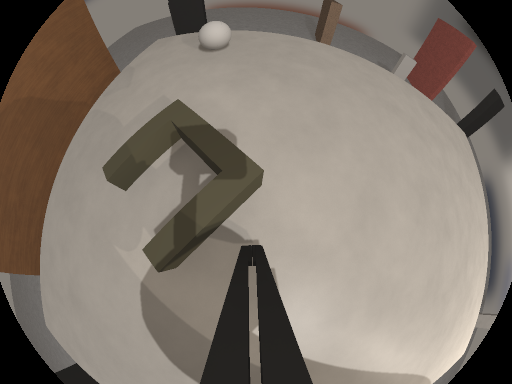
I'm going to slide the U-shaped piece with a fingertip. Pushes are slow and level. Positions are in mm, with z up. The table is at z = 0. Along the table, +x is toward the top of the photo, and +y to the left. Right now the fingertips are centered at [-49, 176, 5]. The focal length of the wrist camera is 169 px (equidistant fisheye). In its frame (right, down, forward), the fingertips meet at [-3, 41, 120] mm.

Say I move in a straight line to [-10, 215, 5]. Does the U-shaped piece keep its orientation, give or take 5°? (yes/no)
yes
